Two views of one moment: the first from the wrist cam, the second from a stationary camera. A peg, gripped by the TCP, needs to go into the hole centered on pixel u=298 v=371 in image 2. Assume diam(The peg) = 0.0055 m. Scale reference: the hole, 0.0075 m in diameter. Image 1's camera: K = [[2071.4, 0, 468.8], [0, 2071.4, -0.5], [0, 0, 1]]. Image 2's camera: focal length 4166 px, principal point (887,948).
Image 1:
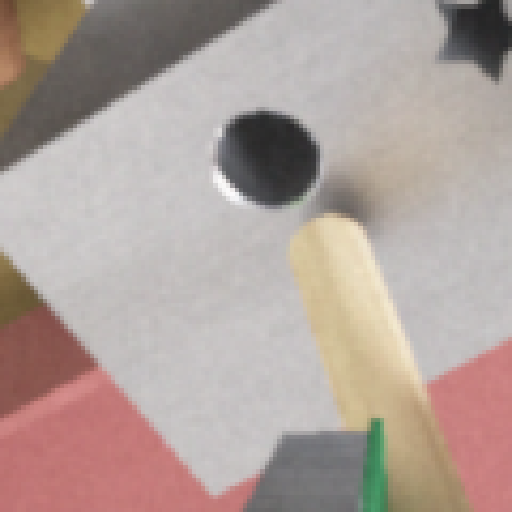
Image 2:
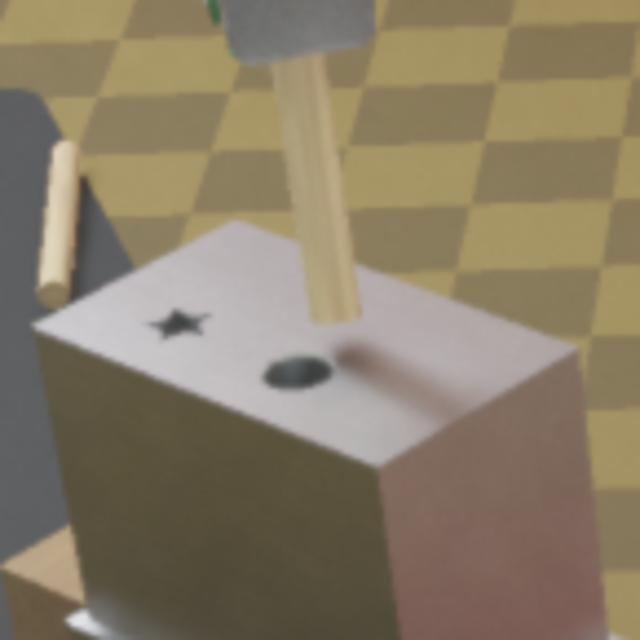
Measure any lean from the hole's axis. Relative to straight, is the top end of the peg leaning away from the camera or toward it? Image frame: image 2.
It leans 21 degrees away from the camera.
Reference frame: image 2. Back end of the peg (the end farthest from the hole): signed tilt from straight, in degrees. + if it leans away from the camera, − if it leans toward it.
21°
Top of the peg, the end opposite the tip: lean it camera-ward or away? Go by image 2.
Camera-ward
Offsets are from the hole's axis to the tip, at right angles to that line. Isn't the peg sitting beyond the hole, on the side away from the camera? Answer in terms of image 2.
Yes
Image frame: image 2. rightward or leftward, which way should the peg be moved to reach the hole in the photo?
leftward
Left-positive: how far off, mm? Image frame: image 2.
-5 mm
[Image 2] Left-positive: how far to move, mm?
5 mm
